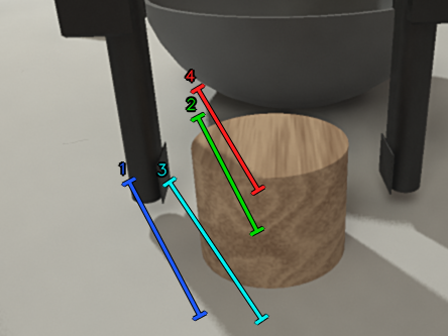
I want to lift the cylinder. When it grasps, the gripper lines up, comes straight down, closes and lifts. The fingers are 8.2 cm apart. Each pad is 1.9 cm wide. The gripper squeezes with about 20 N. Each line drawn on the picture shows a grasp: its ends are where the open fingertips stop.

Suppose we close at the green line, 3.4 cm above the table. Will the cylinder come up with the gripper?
Yes.
